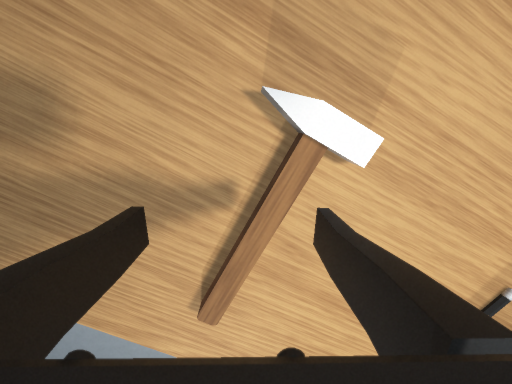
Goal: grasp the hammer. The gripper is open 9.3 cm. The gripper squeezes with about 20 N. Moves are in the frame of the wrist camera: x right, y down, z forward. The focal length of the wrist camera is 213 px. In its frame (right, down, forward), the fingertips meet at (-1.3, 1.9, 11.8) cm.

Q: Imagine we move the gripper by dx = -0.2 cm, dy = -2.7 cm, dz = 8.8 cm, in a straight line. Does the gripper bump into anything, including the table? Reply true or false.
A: true
